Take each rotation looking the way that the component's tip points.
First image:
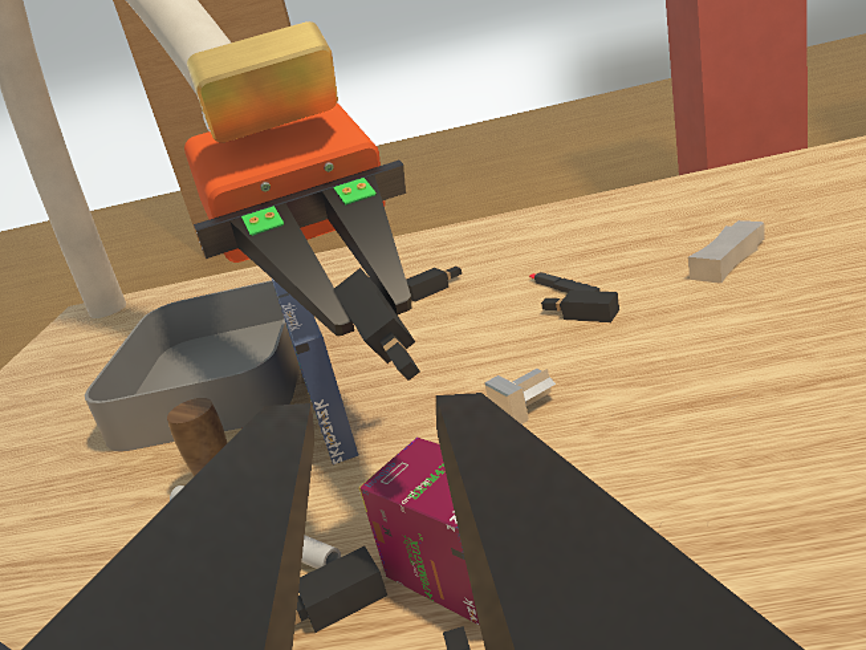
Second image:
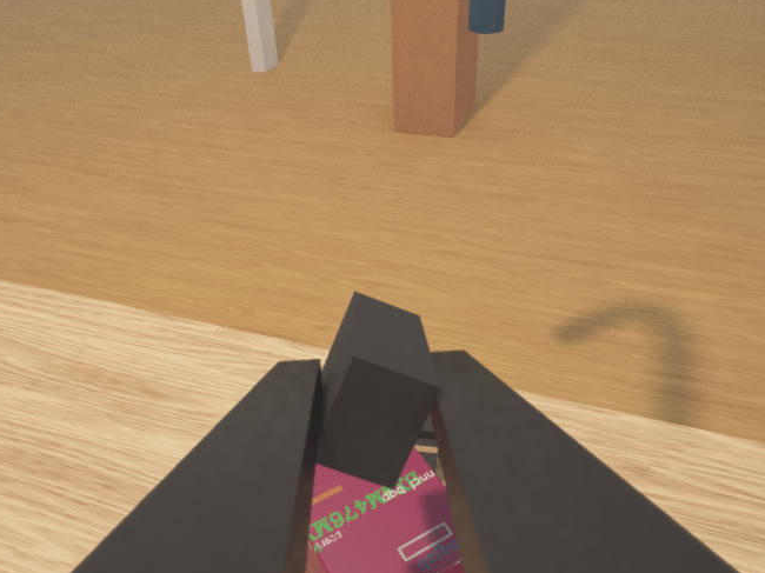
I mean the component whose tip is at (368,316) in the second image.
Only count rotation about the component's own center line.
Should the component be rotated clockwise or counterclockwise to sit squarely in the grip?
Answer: Counterclockwise

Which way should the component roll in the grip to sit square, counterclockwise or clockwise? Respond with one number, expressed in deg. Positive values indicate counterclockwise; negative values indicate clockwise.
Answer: 25.1
